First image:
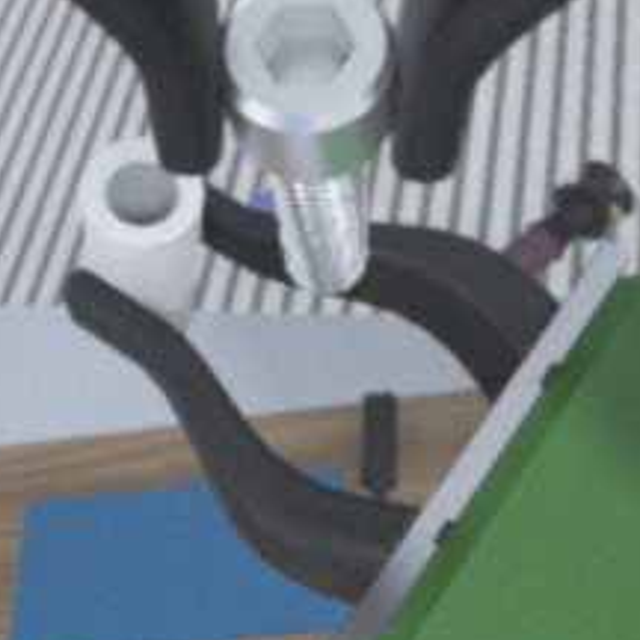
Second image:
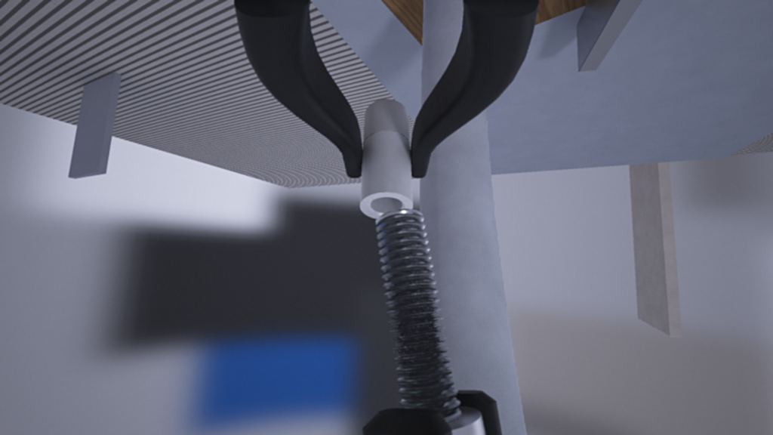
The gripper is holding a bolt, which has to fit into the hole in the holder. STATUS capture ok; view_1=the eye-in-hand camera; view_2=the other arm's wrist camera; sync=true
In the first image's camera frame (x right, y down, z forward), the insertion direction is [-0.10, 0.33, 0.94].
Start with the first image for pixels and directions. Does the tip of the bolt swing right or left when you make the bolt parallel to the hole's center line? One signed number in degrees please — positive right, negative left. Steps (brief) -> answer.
Tip at (326, 257)
50 mm back along its center line: (306, 62)
If it were straight, that would be at (393, 47)
The difference has a component of 83.8 px left
At about 9.61 px/mm, that's 83.8 / 9.61 = 8.7 mm
Its rear end leans asin(8.7 / 50) = 10° that way, so its tip points right
=> -10
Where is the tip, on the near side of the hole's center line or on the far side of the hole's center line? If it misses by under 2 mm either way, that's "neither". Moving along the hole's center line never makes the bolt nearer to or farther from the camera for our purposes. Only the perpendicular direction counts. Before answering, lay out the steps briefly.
The first image: tip at (326, 257), hole at (141, 190)
The second image: tip at (399, 218), hole at (386, 207)
Let g be the gap along the axis, d the offset away from the first image's camera, and s the offset to the right in the first image
s ≈ 29.7 mm
In the first image it looks -9.5 mm out along the axis: 0.48 g + 0.86 d - 0.13 s = -9.5
In the second image it looks 2.7 mm out along the axis: 0.86 g + 0.26 d - 0.45 s = 2.7
Solving: g = 24.9 mm, d = -20.4 mm
=> near side
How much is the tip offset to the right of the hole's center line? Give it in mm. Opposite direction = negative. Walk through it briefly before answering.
Tip at (326, 257), hole at (141, 190)
Gap along the axis ≈ 24.9 mm
Pushed straight in, it lands at (305, 324)
Its miss has a component of 179.2 px right
Scale that way ≈ 6.03 px/mm
Offset = 179.2 / 6.03 = 29.7 mm
=> 29.7
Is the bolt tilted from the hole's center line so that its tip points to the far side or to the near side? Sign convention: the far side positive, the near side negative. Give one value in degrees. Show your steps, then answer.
If it were straight, the bolt would be seen about 27° from end-on
It's seen about 24° from end-on
Its rear end leans 27 - 24 = 3° to the near side, so its tip points to the far side
=> 3
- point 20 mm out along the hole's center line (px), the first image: (140, 126)
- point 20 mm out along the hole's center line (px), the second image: (386, 255)
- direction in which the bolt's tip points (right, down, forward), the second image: [-0.13, -0.92, 0.37]
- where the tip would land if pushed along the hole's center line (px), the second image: (397, 141)
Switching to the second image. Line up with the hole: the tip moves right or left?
left
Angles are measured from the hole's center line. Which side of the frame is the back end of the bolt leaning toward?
Right
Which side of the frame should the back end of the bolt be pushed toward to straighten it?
Left
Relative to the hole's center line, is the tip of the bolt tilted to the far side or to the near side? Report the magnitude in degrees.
7° to the near side
